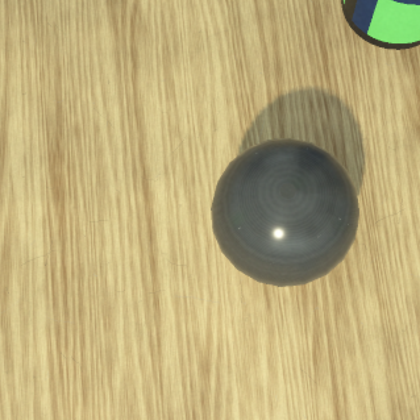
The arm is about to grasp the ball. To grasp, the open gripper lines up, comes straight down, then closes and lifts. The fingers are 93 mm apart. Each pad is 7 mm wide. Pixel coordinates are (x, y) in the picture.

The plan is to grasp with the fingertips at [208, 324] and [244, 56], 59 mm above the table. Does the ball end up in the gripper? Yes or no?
No
